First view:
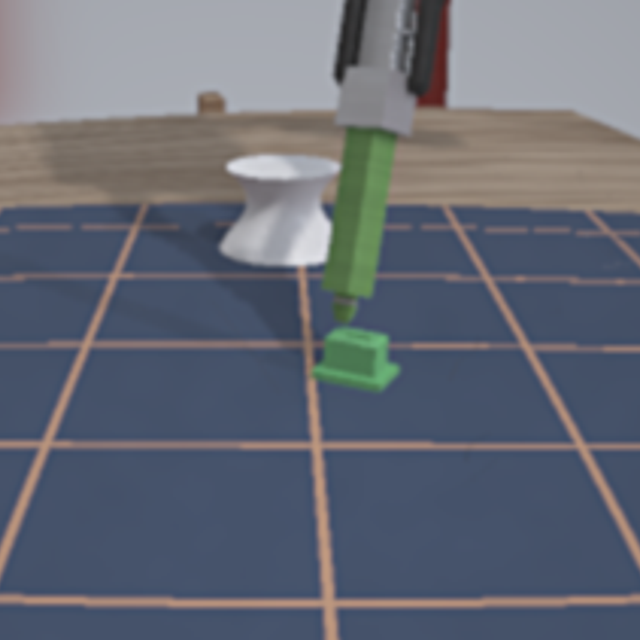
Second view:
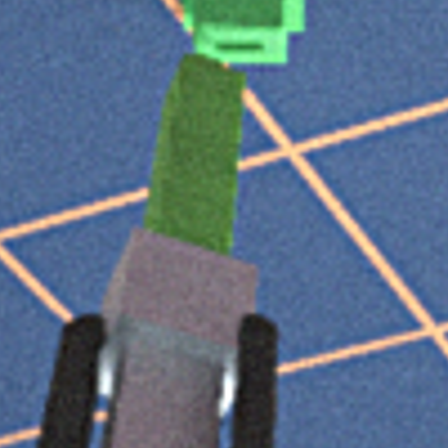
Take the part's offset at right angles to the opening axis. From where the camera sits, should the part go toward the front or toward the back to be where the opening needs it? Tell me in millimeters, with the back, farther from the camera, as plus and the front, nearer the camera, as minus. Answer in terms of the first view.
-1.6 mm
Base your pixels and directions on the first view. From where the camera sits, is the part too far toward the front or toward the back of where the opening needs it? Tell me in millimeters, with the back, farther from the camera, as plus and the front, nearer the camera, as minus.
+1.6 mm
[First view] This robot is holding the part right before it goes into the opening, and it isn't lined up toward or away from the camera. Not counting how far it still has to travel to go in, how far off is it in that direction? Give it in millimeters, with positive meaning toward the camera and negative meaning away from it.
-1.6 mm
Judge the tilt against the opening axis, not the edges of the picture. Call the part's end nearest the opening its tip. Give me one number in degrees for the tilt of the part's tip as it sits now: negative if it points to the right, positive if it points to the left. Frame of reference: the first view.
+8°
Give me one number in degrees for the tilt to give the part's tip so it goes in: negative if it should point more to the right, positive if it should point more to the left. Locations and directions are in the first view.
-8°
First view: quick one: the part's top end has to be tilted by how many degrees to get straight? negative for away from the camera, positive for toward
+17°
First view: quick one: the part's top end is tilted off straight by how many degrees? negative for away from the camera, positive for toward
-17°
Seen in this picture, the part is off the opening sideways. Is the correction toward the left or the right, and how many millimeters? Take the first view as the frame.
Toward the right, 3.2 mm
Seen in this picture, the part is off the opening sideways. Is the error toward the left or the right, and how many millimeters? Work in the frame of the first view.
Toward the left, 3.2 mm
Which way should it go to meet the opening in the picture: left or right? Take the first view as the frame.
Right
